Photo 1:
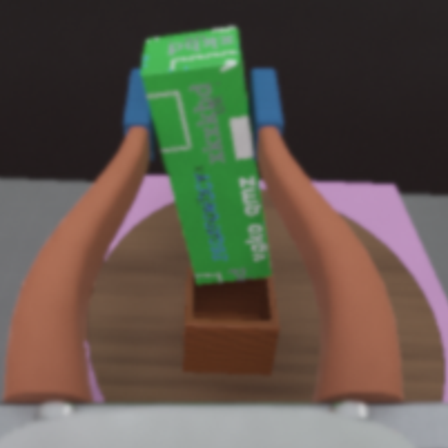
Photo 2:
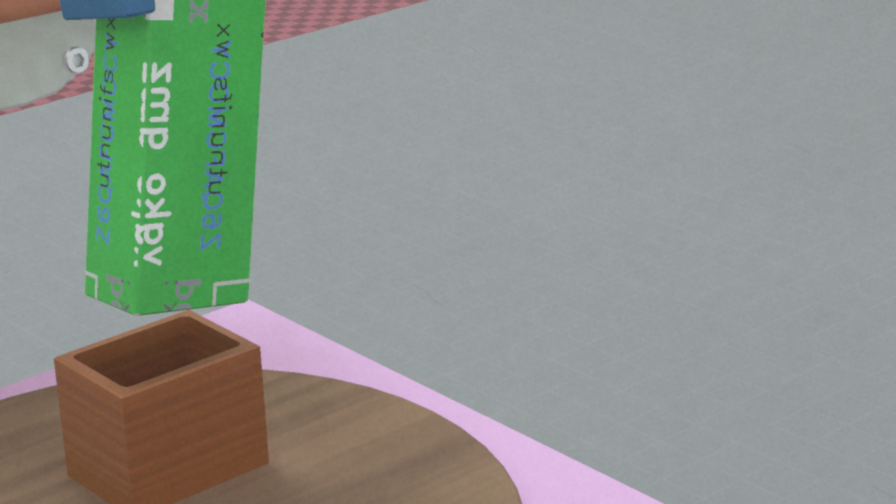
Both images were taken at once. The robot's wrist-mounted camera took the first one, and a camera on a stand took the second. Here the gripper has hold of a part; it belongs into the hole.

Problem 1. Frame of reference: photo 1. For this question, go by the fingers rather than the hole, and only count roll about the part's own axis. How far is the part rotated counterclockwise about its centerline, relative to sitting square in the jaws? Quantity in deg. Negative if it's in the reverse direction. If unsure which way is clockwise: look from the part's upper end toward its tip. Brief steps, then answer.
Across its tip, its midline runs from x=196, y=262 to x=269, y=254
Square in the fingers, that would run from x=196, y=262 to x=269, y=254
So it's rolled about 0°
Final answer: 0
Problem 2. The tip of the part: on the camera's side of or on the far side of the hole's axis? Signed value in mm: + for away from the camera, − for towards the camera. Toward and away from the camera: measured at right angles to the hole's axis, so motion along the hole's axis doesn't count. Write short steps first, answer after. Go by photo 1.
Photo 1: tip at x=232, y=258, hole at x=230, y=295
Photo 2: tip at x=166, y=298, hole at x=157, y=350
Let g be the gap along the axis, d the offset away from photo 1's camera, and s the offset to the right in photo 1
s ≈ -0.5 mm
In photo 1 it looks 9.6 mm out along the axis: 0.63 g + 0.78 d = 9.6
In photo 2 it looks 7.7 mm out along the axis: 0.91 g - 0.39 d - 0.17 s = 7.7
Solving: g = 10.1 mm, d = 4.1 mm
Final answer: +4.1
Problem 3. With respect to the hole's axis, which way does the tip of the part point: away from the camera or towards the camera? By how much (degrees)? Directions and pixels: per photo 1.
5° away
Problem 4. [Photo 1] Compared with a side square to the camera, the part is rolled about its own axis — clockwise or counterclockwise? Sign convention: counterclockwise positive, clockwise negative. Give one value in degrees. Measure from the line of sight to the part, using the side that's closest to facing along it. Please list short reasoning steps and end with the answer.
Across its tip, its midline runs from x=196, y=262 to x=269, y=254
Square to the camera, that would run from x=196, y=266 to x=268, y=251
So it's rolled about 7° clockwise
Final answer: -7
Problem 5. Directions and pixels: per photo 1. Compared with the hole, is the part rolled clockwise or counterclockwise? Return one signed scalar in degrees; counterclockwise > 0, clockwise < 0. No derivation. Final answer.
0
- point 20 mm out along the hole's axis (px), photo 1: x=236, y=244
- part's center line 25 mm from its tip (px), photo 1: x=220, y=196
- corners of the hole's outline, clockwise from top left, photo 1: x=193, y=271, x=266, y=274, x=272, y=321, x=192, y=318
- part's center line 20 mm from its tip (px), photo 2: x=173, y=170
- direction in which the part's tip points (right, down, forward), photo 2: [-0.08, 0.97, 0.21]
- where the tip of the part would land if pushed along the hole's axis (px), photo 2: x=172, y=358
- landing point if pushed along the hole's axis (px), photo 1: x=230, y=283
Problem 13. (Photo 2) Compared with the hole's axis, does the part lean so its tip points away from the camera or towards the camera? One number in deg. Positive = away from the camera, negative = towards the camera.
-10
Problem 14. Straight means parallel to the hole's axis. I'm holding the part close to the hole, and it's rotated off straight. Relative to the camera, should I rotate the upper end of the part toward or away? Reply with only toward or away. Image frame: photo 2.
toward
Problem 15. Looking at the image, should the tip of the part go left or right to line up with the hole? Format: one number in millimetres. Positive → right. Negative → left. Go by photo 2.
-2.2
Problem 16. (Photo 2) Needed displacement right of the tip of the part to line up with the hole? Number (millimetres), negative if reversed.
-2.2
